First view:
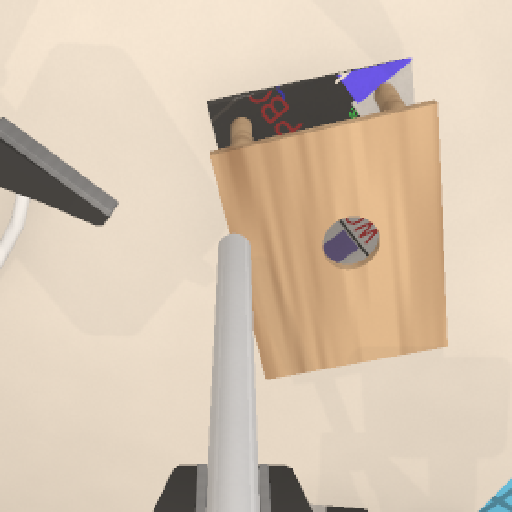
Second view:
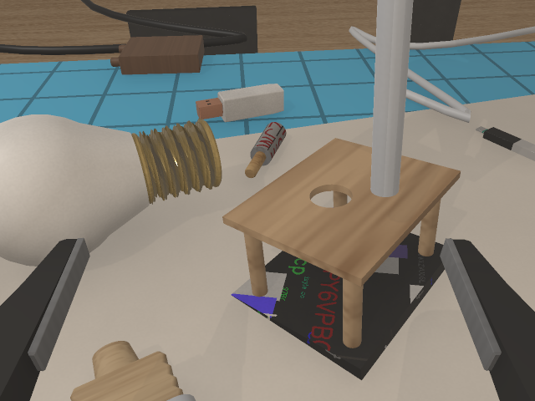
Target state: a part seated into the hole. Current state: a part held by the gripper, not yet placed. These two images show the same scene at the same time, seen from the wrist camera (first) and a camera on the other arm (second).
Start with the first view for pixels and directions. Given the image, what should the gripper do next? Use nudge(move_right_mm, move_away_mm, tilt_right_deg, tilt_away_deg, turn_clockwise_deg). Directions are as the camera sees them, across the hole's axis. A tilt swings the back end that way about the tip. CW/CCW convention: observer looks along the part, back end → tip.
nudge(23.4, 11.7, 0, 0, 0)
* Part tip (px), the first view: (234, 248)
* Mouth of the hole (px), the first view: (351, 243)
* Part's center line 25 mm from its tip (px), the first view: (233, 318)
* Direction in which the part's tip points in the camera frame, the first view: [0.00, -0.63, 0.78]
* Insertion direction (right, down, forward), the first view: [0.00, -0.63, 0.77]
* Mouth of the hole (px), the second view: (330, 195)
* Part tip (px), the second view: (384, 189)
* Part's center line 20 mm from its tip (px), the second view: (389, 106)
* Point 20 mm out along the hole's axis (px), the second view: (329, 132)
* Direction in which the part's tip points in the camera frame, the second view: [0.09, 0.83, 0.55]
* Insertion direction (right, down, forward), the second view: [0.09, 0.83, 0.55]
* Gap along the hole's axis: 16.5 mm
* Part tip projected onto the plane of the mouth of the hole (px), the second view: (381, 246)
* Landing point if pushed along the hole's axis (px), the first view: (234, 212)

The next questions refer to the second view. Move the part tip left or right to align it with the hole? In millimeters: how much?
13.4 mm left
